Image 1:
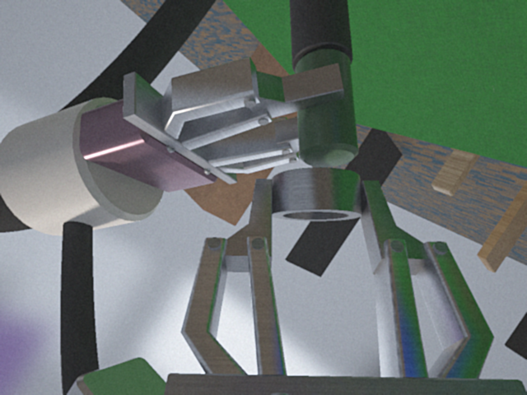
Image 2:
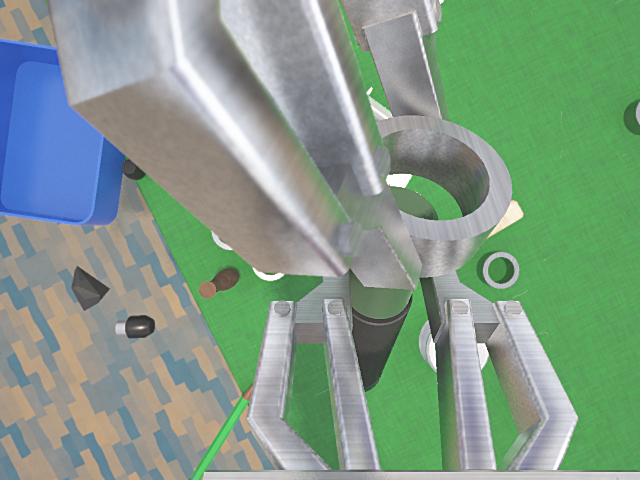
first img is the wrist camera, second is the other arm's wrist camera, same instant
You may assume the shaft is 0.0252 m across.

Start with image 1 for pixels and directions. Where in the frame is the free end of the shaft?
[328, 159]
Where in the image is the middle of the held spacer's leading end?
[314, 178]
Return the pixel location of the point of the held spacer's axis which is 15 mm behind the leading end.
[315, 212]
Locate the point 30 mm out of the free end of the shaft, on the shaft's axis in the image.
[333, 228]
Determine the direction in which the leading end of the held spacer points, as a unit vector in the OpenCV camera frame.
[0.02, -0.98, 0.18]
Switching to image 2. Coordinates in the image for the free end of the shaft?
[396, 212]
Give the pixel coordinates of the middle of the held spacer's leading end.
[410, 213]
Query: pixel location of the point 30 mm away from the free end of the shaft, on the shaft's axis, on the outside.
[417, 127]
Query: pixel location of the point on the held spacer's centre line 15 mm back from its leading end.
[426, 174]
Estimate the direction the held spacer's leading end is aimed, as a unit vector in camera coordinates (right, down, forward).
[-0.05, 0.54, 0.84]
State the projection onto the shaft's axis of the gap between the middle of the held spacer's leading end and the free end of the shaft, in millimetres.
7.6 mm
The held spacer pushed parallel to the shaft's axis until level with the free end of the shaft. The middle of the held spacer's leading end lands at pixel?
[405, 231]
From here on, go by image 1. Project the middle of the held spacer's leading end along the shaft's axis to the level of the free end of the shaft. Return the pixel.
[313, 162]
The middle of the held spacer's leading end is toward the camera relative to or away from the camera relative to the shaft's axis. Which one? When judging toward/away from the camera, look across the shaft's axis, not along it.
away
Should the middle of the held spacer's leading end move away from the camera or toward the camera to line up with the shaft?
toward
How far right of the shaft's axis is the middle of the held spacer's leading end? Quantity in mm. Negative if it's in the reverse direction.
-6.4
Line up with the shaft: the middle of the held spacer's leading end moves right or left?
right
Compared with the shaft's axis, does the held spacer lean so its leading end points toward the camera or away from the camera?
toward
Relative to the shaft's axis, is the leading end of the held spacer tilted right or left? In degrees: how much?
right, 3°
